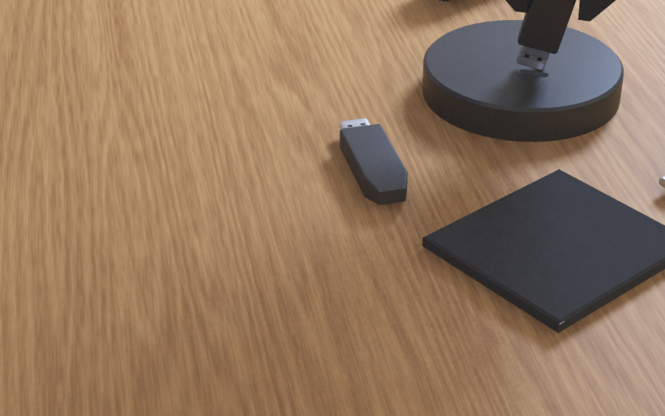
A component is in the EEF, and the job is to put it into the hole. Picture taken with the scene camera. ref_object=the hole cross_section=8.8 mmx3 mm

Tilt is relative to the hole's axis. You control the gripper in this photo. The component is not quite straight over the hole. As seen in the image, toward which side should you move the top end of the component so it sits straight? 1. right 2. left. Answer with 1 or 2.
2
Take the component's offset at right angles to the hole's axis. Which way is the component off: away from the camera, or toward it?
away
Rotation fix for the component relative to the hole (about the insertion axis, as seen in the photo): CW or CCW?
CW
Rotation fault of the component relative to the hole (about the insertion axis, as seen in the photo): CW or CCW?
CCW
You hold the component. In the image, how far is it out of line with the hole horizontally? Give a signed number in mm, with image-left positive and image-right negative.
+1.1 mm
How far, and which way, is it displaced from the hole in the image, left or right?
1.1 mm left
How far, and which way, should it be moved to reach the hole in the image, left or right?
1.1 mm right
